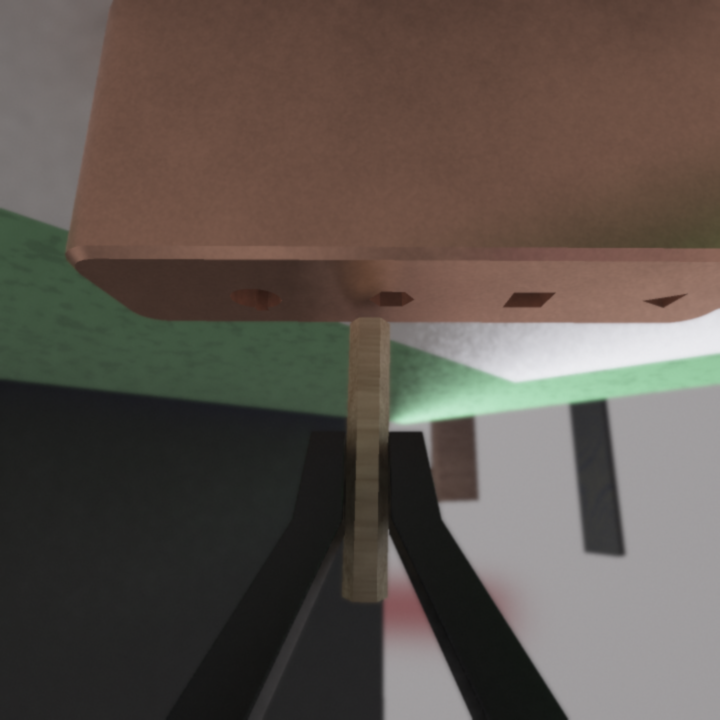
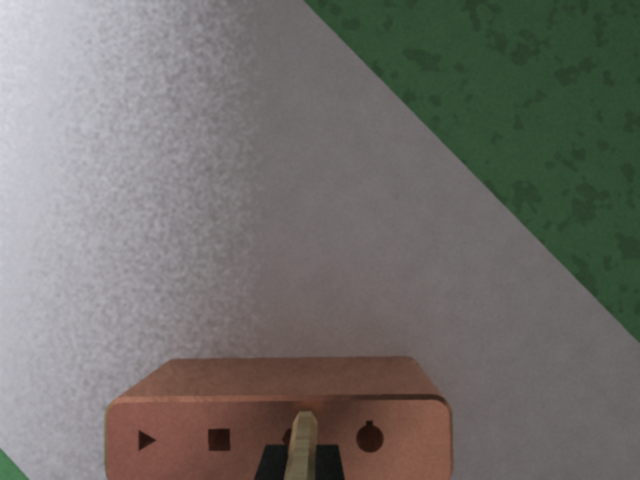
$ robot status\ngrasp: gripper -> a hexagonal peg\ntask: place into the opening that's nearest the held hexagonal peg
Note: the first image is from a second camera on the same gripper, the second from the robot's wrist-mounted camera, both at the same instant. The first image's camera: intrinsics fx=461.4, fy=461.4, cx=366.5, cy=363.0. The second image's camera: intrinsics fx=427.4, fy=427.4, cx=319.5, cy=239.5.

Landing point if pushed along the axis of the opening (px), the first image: (370,312)
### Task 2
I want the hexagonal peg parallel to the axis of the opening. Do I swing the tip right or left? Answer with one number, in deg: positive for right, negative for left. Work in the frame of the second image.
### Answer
1
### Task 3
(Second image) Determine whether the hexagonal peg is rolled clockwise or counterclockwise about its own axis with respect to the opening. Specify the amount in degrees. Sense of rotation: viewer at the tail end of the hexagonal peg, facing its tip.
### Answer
0°
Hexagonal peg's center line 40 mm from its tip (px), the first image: (365,538)
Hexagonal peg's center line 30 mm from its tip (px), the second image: (300,470)
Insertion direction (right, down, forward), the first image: [0.01, -0.97, 0.24]
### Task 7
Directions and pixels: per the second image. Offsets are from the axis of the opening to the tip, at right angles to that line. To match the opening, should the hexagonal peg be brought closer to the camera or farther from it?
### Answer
Farther
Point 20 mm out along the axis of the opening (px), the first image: (392,407)
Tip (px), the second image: (305,422)
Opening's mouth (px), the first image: (392,299)
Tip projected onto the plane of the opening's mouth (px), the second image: (305,419)
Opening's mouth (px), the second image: (294,439)
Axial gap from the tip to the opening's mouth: 2.4 mm
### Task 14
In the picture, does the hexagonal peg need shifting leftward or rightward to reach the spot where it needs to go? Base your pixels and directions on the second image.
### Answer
It needs shifting leftward.
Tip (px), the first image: (370,323)
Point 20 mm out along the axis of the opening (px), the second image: (288,471)
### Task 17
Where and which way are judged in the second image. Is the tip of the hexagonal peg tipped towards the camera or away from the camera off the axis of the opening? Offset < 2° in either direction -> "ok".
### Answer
ok
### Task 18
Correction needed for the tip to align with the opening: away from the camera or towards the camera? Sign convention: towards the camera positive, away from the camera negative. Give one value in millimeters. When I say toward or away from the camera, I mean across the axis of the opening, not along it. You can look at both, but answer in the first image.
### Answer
6.5
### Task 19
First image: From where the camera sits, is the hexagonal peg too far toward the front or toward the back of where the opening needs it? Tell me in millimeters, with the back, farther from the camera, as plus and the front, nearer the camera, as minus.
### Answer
+6.5 mm
